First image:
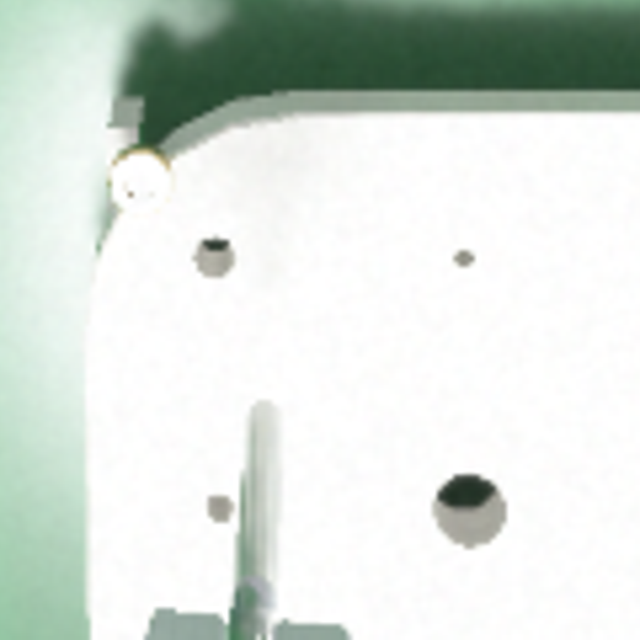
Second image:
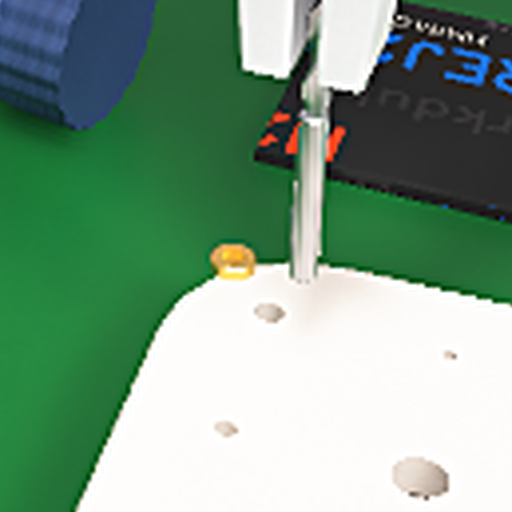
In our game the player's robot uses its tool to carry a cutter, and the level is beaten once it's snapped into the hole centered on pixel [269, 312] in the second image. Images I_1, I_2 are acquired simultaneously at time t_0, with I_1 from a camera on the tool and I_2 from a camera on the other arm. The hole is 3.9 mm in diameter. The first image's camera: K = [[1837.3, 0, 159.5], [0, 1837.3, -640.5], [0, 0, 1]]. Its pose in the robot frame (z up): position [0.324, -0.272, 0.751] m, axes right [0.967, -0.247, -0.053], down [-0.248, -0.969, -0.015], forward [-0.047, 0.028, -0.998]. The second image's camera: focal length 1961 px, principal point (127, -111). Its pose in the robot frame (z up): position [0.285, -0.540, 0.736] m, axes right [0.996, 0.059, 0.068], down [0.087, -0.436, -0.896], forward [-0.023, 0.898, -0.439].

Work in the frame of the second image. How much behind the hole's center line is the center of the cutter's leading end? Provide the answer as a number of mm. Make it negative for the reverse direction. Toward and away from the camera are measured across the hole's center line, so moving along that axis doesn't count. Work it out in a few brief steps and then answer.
The second image: leading end at (302, 276), hole at (269, 312)
The first image: leading end at (266, 417), hole at (214, 257)
Let g be the gap along the axis, d the offset away from the second image's camera, and s the offset to the right in the second image
s ≈ 3.3 mm
In the second image it looks 4.7 mm out along the axis: 0.79 g + 0.61 d - 0.01 s = 4.7
In the first image it looks 11.5 mm out along the axis: 0.43 g - 0.89 d - 0.19 s = 11.5
Solving: g = 12.0 mm, d = -7.8 mm
Answer: -7.8

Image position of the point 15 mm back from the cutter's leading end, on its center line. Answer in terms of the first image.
(258, 534)

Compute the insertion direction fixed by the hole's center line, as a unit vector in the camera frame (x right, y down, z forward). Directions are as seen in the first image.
[0.05, 0.02, 1.00]

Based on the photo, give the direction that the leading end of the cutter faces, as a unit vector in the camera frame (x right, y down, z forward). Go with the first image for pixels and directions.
[0.10, 0.00, 1.00]

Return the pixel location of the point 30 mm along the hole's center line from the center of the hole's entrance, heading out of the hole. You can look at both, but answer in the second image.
(295, 106)

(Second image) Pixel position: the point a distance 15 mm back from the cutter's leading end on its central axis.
(310, 169)

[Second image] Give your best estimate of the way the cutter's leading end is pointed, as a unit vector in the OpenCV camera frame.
[-0.02, 0.90, 0.44]

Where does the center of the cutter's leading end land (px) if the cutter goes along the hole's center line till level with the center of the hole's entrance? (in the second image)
(291, 358)

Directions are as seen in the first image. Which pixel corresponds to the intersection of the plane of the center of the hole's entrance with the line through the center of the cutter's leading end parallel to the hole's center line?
(265, 341)

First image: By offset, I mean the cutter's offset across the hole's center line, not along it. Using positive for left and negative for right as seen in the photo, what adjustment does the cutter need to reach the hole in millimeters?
+4.7 mm

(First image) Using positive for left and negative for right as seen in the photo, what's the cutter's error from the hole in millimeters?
-4.7 mm
